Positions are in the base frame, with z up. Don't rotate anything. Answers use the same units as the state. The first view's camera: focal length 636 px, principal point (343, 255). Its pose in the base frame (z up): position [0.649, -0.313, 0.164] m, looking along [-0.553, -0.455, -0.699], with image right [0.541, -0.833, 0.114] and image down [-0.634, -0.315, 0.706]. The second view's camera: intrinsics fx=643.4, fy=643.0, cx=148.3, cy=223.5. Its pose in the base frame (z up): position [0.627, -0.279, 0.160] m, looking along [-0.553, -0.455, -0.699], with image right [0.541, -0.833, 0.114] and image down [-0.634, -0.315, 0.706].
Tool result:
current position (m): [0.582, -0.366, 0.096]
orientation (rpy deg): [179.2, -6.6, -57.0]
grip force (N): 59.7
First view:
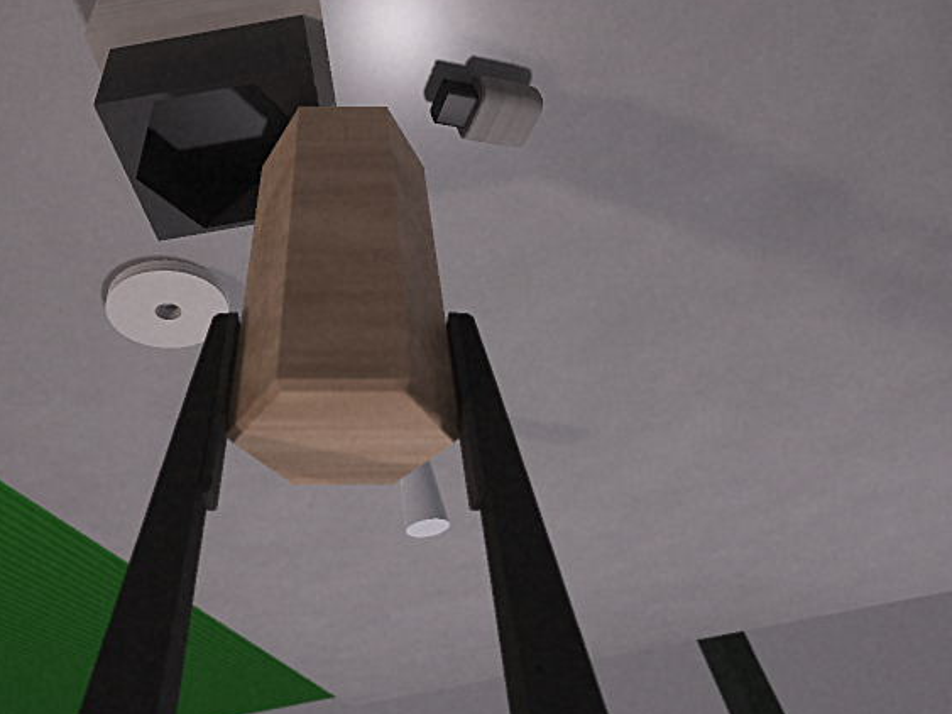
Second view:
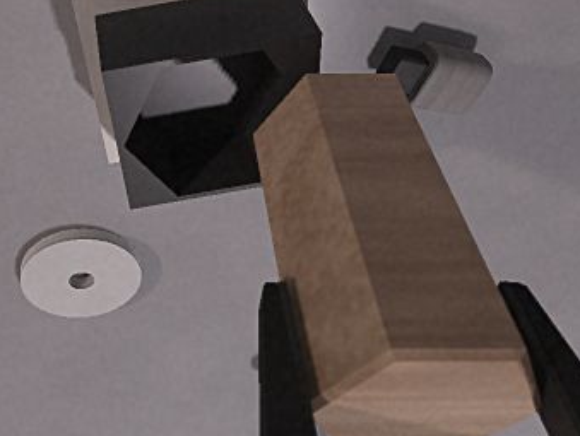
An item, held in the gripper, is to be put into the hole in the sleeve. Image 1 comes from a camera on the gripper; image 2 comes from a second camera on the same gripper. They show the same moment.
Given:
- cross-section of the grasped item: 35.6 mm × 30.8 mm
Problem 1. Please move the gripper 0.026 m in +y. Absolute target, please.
[0.582, -0.340, 0.096]
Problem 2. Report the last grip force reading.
59.7 N
